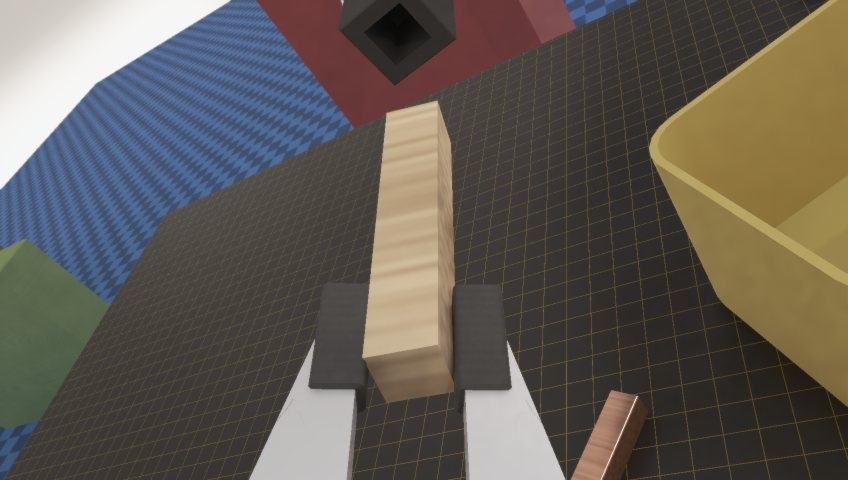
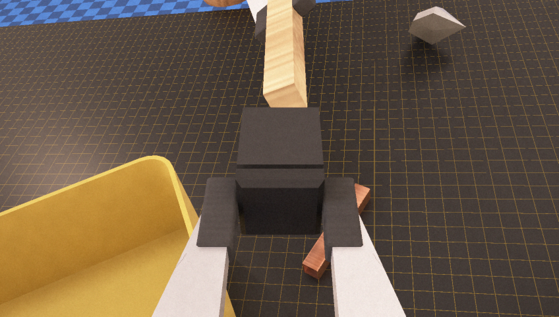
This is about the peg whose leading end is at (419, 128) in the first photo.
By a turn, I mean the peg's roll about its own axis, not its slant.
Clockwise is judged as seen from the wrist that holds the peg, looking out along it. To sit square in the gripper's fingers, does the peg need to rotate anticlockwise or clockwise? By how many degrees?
clockwise, 17°
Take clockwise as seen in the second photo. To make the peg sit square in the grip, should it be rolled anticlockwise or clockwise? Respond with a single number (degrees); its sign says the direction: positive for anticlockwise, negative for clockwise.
17
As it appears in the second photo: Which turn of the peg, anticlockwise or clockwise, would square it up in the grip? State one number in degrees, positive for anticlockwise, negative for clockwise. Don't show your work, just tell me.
17
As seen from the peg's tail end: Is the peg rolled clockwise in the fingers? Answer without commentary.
no
